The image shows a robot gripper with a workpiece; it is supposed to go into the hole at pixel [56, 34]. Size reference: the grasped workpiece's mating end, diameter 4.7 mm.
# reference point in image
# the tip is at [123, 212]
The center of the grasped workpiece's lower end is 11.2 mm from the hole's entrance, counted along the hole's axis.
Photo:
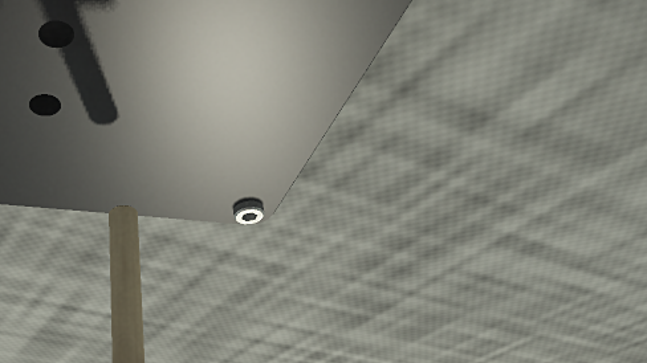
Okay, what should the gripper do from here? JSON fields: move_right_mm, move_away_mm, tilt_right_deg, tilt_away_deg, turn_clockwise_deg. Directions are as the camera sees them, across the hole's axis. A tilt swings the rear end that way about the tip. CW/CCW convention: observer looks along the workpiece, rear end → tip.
{"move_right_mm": -9.8, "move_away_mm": -27.9, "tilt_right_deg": 0, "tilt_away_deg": 0, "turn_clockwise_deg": 0}
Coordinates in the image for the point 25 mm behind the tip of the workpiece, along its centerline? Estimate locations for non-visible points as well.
[128, 353]
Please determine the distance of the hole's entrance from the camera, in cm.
11.1 cm
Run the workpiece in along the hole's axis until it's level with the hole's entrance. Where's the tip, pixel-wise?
[121, 157]
